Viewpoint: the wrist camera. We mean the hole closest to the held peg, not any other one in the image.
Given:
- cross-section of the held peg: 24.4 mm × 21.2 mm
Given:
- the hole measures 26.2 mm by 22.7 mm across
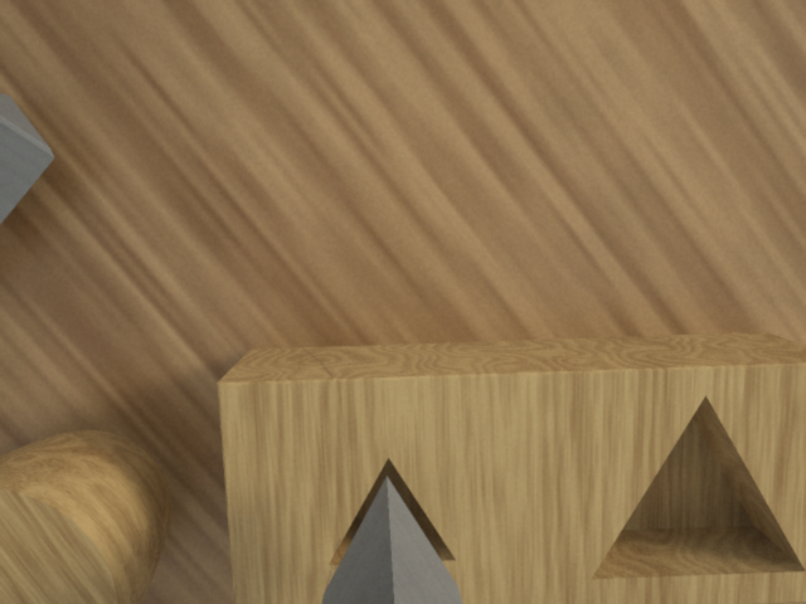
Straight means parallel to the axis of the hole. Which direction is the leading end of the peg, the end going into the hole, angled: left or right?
left

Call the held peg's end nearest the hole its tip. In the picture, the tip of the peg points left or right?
left

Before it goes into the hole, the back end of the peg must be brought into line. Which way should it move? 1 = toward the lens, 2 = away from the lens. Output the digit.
2

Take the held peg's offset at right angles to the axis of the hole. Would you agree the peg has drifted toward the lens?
Yes

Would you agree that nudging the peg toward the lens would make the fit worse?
Yes
